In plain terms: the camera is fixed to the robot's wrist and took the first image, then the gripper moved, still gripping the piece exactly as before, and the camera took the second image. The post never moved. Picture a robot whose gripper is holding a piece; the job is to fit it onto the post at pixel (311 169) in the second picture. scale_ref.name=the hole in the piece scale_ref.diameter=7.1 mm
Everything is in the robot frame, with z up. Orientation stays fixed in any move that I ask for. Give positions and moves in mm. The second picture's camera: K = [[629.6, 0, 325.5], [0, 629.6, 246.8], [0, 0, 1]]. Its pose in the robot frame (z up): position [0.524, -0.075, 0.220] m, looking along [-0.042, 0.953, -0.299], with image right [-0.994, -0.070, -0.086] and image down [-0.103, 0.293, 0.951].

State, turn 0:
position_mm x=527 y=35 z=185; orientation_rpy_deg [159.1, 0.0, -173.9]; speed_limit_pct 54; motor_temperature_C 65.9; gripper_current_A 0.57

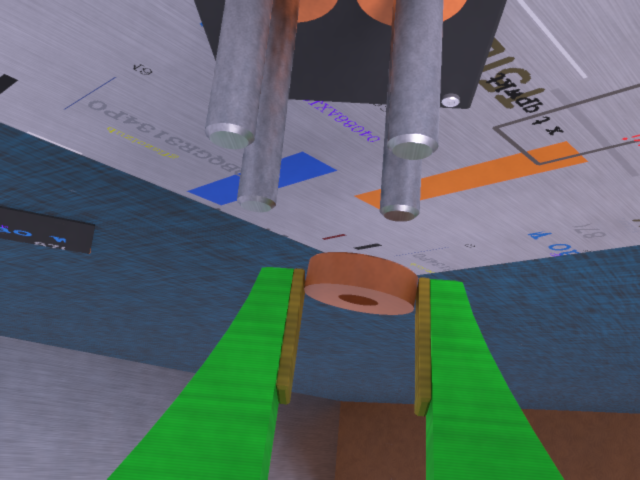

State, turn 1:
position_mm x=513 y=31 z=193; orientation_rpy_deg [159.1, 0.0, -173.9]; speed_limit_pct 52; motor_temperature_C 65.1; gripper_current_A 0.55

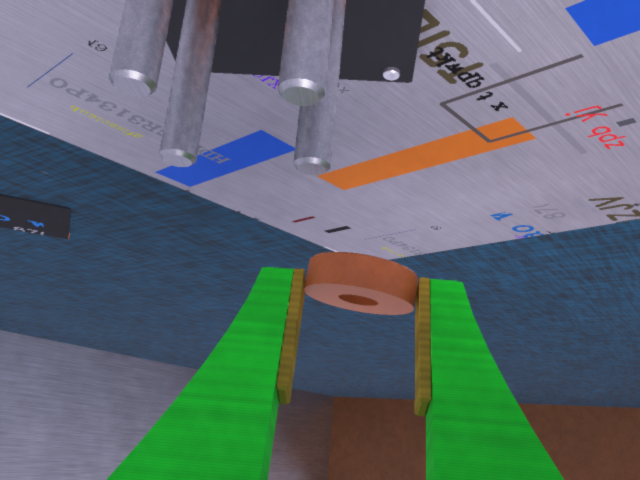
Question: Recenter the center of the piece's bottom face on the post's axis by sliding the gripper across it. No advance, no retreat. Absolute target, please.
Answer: x=524 y=17 z=193
